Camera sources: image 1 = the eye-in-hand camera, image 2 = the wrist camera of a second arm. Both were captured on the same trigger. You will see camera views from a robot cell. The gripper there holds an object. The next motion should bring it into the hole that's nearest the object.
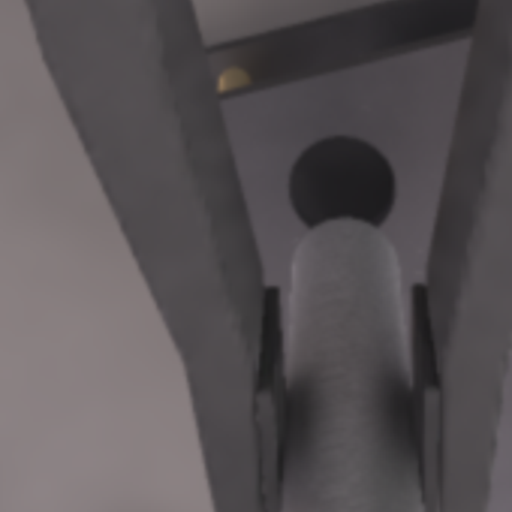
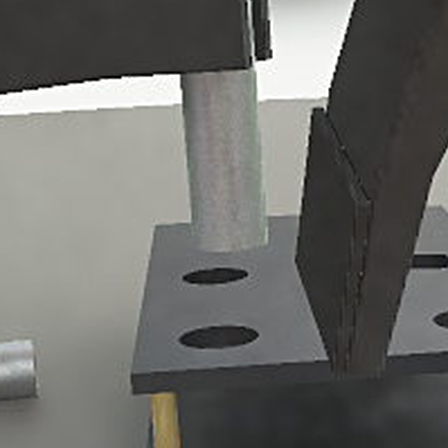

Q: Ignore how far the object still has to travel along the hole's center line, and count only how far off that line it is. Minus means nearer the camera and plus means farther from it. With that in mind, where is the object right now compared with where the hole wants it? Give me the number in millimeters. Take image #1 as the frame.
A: +3.9 mm
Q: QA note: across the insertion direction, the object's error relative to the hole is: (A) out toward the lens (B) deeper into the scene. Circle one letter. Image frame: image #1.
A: B
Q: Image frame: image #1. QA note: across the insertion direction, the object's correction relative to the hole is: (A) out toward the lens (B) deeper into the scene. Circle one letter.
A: A
